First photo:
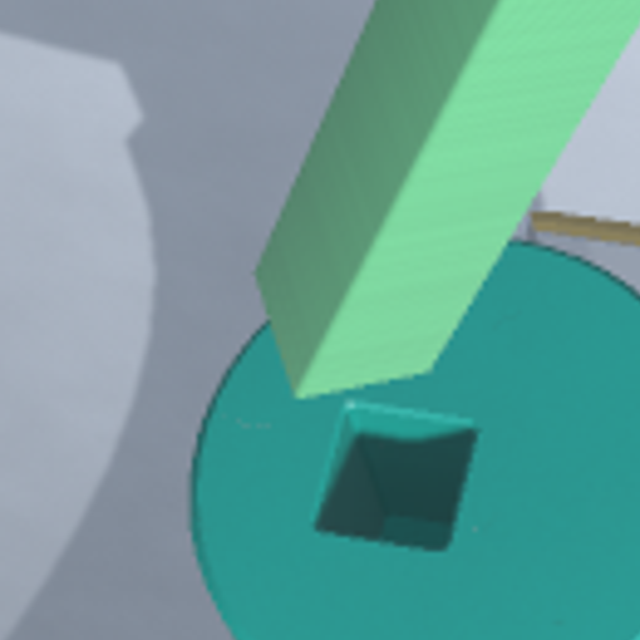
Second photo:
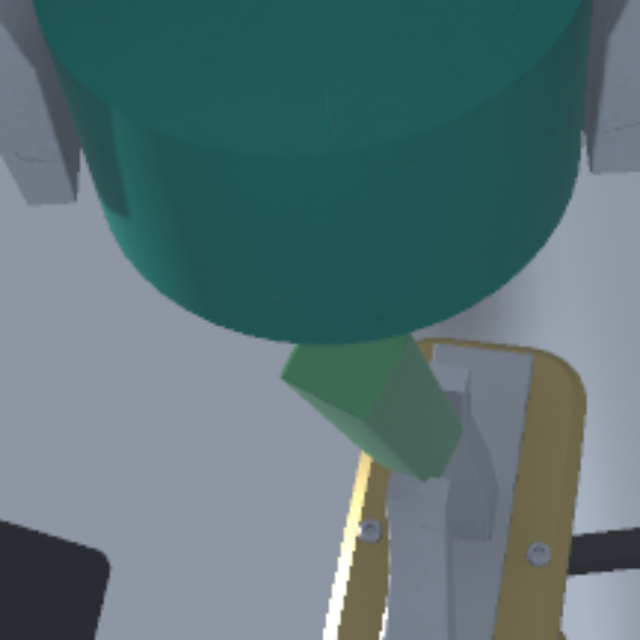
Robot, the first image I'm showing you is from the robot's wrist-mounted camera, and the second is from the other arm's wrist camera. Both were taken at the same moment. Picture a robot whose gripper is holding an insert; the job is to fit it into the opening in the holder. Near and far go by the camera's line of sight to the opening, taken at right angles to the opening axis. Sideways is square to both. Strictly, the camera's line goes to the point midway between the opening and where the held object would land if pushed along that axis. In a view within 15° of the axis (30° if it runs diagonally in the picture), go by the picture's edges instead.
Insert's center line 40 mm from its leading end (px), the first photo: (483, 51)
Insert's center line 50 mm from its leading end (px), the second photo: (396, 417)
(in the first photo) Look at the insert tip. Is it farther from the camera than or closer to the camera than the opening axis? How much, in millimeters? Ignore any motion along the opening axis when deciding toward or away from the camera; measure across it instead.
Closer, 0.1 mm
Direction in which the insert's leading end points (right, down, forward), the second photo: [-0.15, -0.17, -0.97]
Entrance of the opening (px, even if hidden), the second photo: (322, 188)
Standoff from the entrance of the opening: 29.8 mm
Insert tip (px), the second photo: (344, 354)
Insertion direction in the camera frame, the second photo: [-0.08, -0.52, -0.85]
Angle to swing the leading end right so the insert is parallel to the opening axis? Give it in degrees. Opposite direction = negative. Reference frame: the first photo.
20.8
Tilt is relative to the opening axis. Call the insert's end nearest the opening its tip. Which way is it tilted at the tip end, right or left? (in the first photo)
left
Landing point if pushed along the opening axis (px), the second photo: (320, 188)
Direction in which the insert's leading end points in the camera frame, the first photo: [-0.34, 0.49, 0.80]
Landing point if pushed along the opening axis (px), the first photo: (394, 476)
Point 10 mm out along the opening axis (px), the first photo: (378, 427)
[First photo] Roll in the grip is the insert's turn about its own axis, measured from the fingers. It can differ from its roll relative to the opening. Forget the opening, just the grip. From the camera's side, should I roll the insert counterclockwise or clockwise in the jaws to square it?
clockwise
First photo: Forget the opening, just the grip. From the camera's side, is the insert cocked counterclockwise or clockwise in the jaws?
counterclockwise
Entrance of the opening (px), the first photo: (394, 475)
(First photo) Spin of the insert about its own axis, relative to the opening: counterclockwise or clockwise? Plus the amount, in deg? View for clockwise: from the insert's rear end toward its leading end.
Counterclockwise, 32.2 degrees
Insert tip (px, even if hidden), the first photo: (341, 322)
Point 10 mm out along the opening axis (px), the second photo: (331, 249)
